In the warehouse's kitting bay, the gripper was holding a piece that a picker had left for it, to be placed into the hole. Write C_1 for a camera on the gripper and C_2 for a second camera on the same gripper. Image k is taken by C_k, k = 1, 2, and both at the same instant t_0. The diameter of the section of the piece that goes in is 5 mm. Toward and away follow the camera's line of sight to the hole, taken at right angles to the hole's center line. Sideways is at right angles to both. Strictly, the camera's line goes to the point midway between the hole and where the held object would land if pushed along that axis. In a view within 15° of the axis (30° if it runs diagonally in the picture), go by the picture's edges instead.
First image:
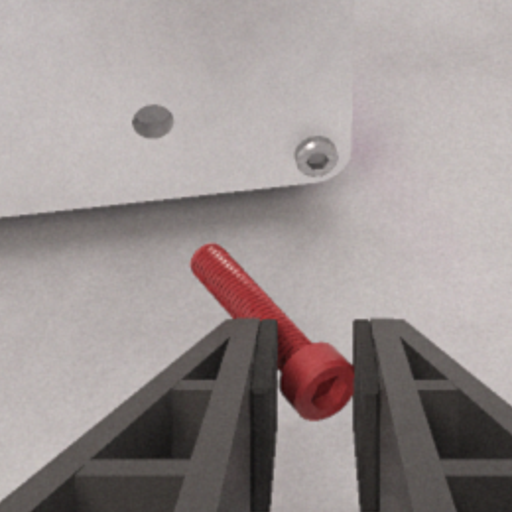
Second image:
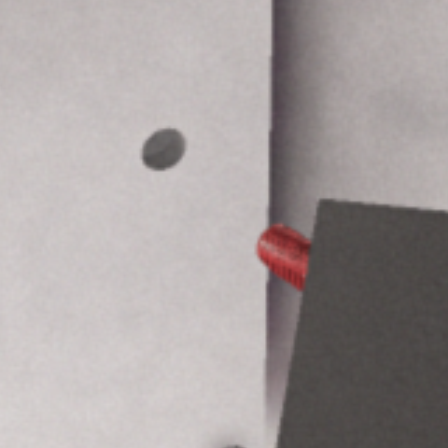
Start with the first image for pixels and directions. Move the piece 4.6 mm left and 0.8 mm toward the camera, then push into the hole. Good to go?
No. Tilt the piece's back end 21 degrees left and 6 degrees away from the camera, pivoting on its tip. Then make that move, and push it straight in.
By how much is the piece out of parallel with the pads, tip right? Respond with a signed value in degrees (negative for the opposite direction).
-30
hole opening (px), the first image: (153, 121)
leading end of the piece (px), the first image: (207, 259)
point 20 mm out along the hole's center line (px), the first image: (163, 208)
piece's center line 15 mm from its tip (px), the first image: (264, 322)
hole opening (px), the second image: (163, 149)
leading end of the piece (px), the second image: (277, 246)
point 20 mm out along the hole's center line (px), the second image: (232, 234)
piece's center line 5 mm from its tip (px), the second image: (292, 256)
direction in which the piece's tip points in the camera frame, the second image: [-0.36, -0.16, 0.92]
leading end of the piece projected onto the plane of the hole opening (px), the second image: (168, 115)
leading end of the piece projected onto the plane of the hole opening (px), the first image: (185, 122)
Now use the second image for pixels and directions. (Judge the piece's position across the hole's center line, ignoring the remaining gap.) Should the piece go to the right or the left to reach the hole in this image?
The left
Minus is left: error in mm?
3.0 mm
